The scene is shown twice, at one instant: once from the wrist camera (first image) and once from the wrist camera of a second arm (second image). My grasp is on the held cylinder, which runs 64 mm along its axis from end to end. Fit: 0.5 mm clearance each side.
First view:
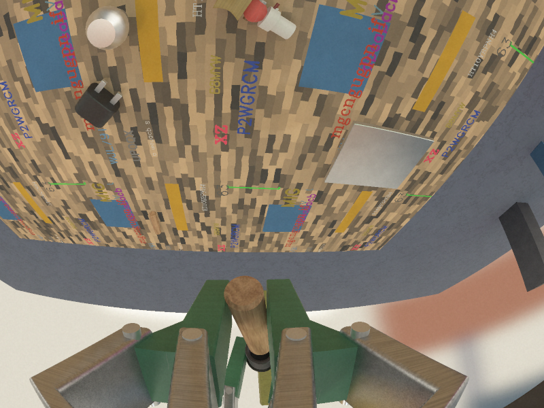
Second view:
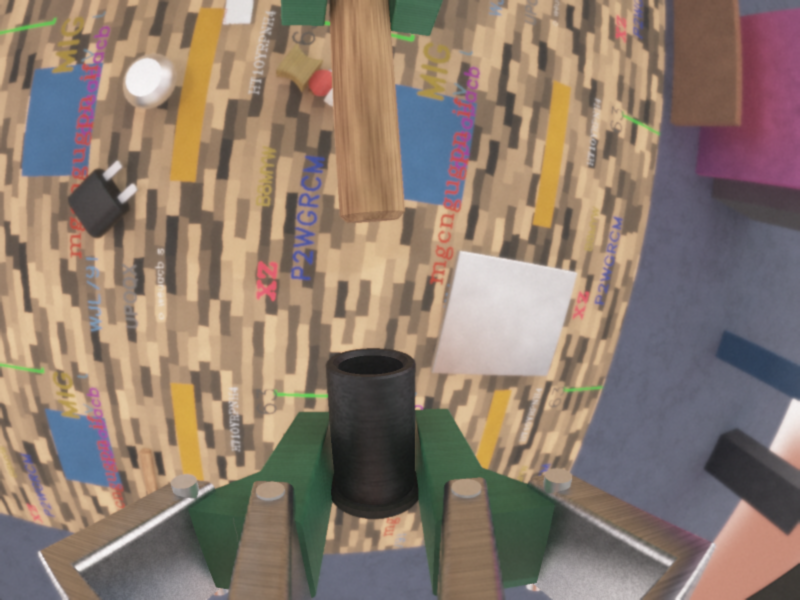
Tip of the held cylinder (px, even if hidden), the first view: (260, 344)
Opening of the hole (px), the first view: (260, 349)
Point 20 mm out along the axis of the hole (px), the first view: (259, 343)
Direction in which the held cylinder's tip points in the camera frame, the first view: [0.04, 0.69, 0.72]
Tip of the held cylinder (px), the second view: (372, 220)
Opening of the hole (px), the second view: (370, 361)
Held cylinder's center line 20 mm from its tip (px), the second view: (365, 117)
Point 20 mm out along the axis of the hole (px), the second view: (368, 262)
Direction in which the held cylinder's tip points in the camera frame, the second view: [0.07, 0.99, 0.15]
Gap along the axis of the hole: 27.9 mm
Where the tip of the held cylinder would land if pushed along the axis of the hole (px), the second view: (375, 364)
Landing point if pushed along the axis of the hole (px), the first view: (261, 353)

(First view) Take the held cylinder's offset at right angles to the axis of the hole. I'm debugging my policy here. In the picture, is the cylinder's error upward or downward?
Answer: Downward

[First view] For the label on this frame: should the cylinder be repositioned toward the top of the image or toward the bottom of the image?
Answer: Top

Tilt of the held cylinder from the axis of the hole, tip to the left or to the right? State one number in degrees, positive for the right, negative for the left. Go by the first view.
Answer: 3

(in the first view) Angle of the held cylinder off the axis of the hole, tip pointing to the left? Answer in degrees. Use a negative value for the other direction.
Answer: -3

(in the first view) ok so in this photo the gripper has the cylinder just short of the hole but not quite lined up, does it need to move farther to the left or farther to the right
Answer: farther to the left

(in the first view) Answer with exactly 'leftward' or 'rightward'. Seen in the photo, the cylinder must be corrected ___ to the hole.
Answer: leftward

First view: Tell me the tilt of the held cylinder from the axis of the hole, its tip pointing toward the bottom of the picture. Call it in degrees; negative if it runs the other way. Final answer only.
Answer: 3
